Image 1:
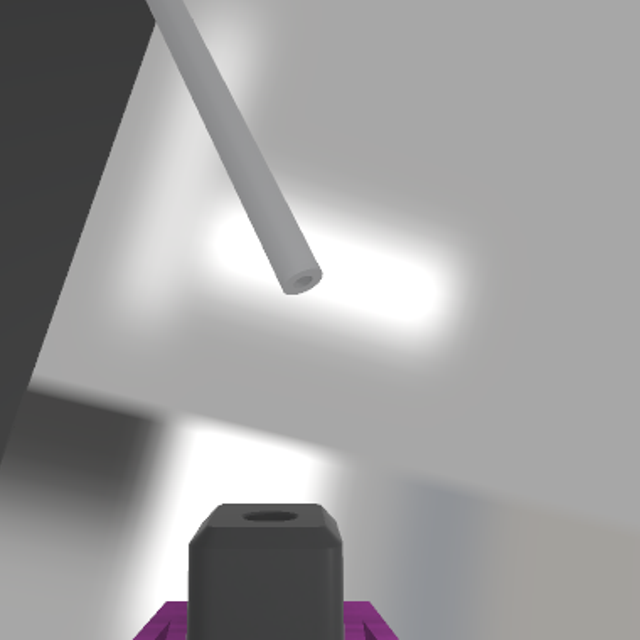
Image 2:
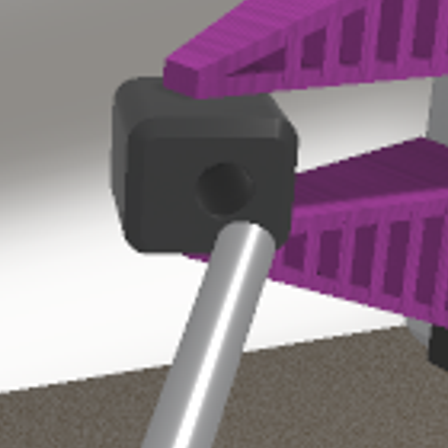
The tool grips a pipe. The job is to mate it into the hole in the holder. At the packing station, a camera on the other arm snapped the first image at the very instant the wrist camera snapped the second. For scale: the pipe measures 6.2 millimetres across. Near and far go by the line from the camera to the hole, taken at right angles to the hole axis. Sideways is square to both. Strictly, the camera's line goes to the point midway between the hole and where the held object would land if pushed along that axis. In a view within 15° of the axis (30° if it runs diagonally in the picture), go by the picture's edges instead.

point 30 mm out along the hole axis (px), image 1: (271, 285)
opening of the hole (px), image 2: (224, 190)
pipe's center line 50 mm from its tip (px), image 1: (191, 55)
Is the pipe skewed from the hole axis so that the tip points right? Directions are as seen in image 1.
yes
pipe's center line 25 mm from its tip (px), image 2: (186, 418)
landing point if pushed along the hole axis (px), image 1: (303, 512)
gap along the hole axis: 30.9 mm
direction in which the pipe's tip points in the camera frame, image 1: [0.39, 0.77, -0.51]
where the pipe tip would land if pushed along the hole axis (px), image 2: (204, 157)
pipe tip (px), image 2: (246, 244)
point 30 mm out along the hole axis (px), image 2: (267, 278)
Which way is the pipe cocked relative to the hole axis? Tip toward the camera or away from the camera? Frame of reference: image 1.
toward
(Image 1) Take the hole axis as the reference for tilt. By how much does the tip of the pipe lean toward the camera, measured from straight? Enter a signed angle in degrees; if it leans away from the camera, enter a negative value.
22.4°
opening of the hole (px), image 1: (269, 516)
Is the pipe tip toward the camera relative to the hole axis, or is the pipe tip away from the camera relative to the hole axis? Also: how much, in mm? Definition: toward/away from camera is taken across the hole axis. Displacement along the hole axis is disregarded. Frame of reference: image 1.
away, 2.8 mm
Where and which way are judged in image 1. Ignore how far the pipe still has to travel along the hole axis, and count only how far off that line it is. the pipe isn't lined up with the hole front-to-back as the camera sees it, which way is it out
back, away from the camera
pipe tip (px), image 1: (302, 282)
